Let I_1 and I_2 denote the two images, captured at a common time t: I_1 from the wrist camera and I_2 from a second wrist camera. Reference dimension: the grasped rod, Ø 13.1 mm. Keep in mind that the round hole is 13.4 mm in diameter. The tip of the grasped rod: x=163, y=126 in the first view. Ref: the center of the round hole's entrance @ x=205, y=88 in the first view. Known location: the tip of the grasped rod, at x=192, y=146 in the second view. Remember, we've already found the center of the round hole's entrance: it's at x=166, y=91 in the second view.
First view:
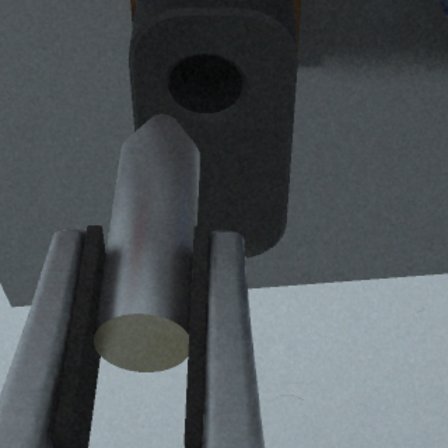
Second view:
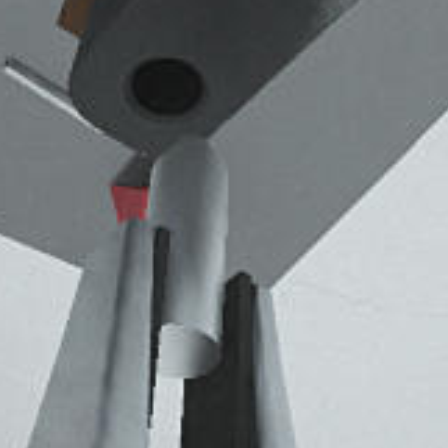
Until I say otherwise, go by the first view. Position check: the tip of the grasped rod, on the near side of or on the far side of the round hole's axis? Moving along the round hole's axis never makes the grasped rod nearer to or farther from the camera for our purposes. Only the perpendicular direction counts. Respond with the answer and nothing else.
Far side
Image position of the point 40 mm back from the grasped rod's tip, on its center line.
x=145, y=316
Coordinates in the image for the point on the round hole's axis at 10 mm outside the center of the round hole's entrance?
x=203, y=125
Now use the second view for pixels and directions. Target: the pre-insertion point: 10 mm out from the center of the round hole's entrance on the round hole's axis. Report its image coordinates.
x=161, y=125
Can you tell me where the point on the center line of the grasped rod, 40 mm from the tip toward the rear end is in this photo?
x=176, y=327
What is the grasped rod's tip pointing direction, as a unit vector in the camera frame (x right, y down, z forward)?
[0.03, -0.66, 0.75]
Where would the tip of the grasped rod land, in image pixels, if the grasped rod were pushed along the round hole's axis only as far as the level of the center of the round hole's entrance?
x=196, y=110
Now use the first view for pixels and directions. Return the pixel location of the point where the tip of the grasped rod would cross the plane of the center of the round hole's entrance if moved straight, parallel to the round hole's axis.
x=166, y=88
